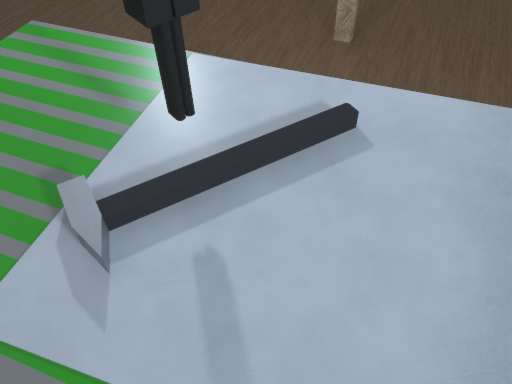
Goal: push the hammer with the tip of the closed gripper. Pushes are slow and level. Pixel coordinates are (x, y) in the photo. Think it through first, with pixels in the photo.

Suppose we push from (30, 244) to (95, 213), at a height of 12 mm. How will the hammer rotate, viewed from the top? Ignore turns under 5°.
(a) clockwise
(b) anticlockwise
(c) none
Center of mass: (113, 207)
The line of the push goes through the center of mass.
That leaves almost no lever to turn it.
Answer: c
